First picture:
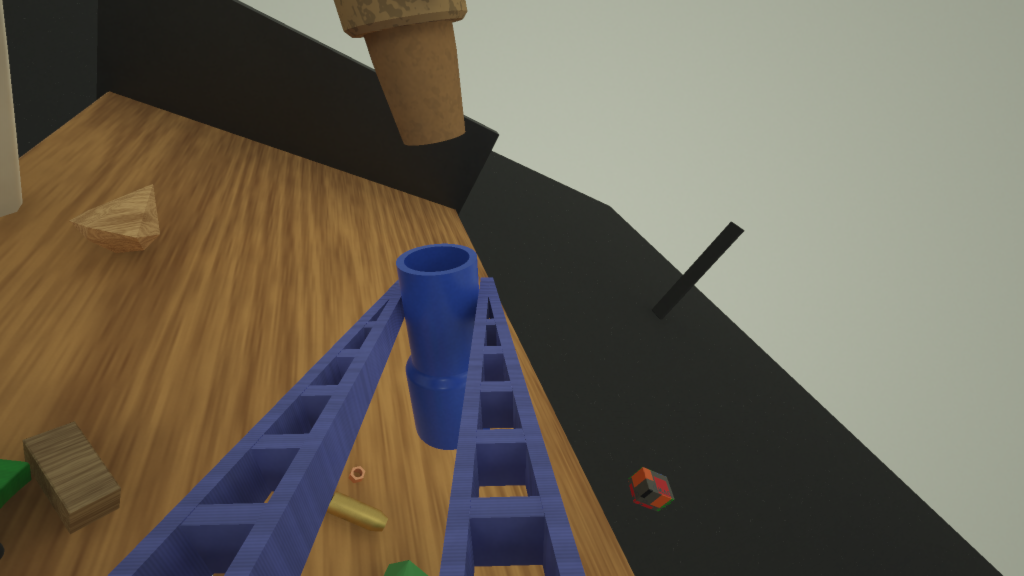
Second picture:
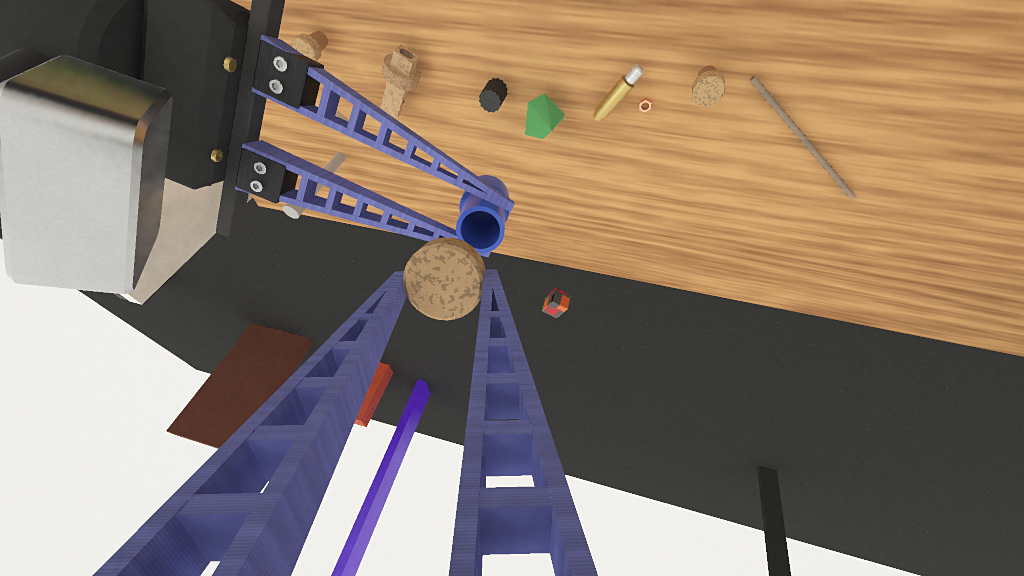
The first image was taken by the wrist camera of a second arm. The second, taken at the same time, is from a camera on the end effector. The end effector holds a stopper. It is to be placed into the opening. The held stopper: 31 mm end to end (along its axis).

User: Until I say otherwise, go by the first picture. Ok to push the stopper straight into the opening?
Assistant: No. Swing the stopper's tail end 8° to the right and 4° away from the viewer, pivoting on its tip. Move the stopper 2 mm to the left and 6 mm away from the viewer. Then push it straight in.
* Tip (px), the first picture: [434, 136]
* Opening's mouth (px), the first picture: [437, 258]
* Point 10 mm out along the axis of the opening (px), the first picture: [432, 220]
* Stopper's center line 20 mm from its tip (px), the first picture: [407, 24]
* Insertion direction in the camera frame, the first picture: [0.01, 0.89, 0.46]
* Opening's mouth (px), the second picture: [480, 230]
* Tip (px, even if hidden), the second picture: [458, 258]
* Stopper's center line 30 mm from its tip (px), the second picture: [443, 283]
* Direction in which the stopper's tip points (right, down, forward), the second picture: [0.01, -0.30, 0.95]
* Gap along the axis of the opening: 30 mm
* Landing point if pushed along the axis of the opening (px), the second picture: [466, 232]
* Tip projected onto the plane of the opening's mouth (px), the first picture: [447, 266]
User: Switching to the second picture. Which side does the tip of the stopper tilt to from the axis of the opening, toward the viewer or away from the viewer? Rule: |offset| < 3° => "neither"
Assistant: Away
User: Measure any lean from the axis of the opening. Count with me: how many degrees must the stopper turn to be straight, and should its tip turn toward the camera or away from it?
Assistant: 8 degrees, toward the camera.
